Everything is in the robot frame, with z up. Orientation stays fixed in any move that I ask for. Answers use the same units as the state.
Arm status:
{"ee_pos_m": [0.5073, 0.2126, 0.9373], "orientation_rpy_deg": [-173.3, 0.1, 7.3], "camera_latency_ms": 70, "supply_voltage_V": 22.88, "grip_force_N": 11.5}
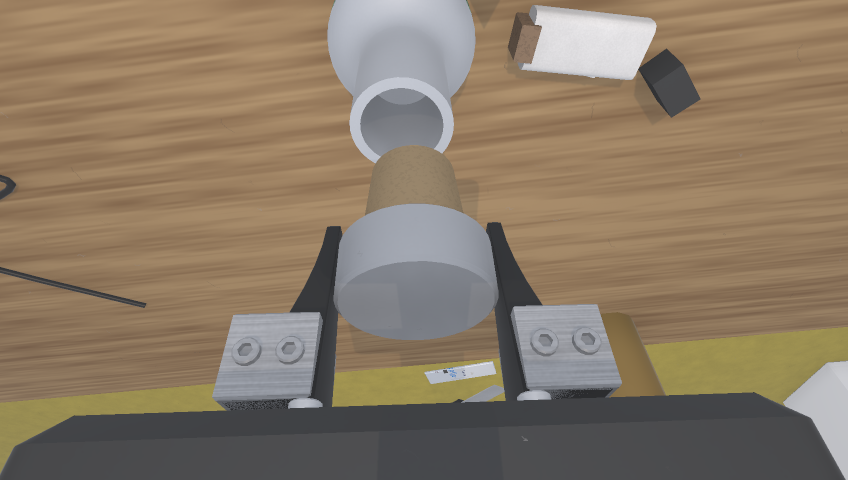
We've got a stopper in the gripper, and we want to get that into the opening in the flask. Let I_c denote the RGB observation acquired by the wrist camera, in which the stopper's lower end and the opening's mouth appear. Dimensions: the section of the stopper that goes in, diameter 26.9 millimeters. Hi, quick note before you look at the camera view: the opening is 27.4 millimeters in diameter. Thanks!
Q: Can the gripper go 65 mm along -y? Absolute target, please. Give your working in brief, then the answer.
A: Now at [0.5073, 0.2126, 0.9373]
Move by [0.0000, -0.0650, 0.0000]
x: 0.5073 + 0.0000 = 0.5073
y: 0.2126 - 0.0650 = 0.1476
z: 0.9373 + 0.0000 = 0.9373
So: [0.5073, 0.1476, 0.9373]
